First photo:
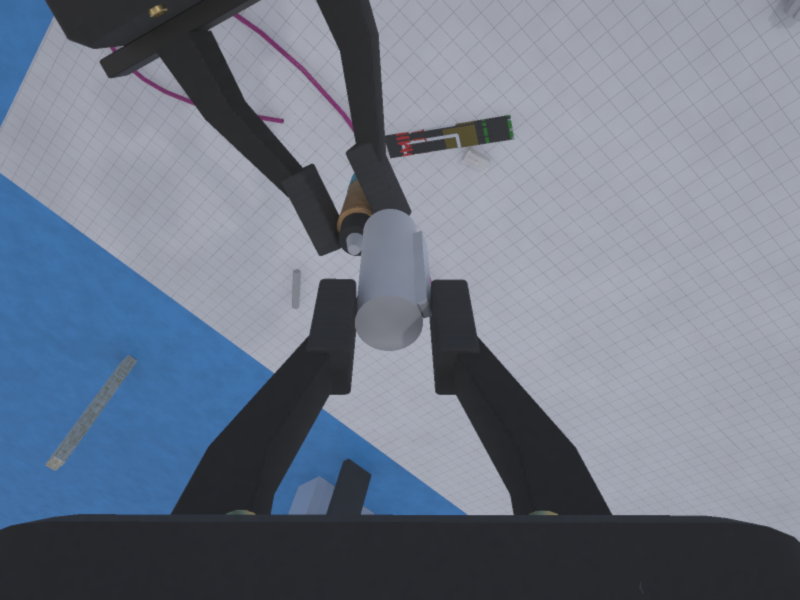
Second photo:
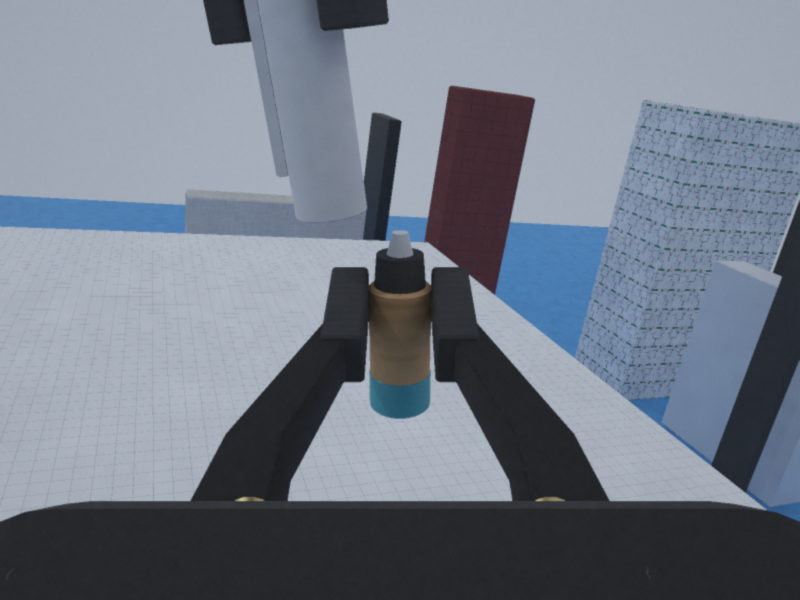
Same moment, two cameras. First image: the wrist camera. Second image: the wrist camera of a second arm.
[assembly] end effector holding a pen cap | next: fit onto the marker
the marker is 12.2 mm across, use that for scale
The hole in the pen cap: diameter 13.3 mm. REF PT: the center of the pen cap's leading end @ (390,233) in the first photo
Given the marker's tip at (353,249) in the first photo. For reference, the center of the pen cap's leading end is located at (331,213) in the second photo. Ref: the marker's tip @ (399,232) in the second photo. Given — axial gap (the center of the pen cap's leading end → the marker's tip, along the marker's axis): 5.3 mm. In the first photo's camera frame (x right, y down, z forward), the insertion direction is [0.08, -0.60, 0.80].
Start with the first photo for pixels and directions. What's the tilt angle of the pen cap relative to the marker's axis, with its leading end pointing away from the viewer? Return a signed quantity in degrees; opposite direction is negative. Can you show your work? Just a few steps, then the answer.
Leading end at (390,233)
30 mm back along its center line: (389,288)
If it were straight, that would be at (378,294)
The difference has a component of 7.9 px toward the viewer
At about 3.21 px/mm, that's 7.9 / 3.21 = 2.5 mm
Its rear end leans asin(2.5 / 30) = 5° that way, so its leading end points away from the viewer
Answer: 5
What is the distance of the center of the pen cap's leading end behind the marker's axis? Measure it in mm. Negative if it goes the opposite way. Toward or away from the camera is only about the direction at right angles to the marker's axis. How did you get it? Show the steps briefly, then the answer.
The first photo: leading end at (390,233), marker at (353,249)
The second photo: leading end at (331,213), marker at (399,232)
Let g be the gap along the axis, d the offset away from the first photo's camera, and s the offset to the right in the first photo
s ≈ 9.5 mm
In the first photo it looks -7.5 mm out along the axis: 0.55 g + 0.83 d - 0.04 s = -7.5
In the second photo it looks 4.2 mm out along the axis: 0.96 g + 0.21 d + 0.17 s = 4.2
Solving: g = 5.3 mm, d = -12.1 mm
Answer: -12.1
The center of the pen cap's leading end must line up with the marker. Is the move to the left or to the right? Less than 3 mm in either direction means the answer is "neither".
left
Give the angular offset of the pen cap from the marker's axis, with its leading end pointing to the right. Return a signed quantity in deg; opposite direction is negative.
-4
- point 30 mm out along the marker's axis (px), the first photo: (337,309)
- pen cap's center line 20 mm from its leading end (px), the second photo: (317,119)
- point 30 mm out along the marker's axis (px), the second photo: (399,93)
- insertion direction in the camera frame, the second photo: [0.00, 0.93, 0.37]
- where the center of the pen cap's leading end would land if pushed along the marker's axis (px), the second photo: (332,236)
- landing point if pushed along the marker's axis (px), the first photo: (392,224)
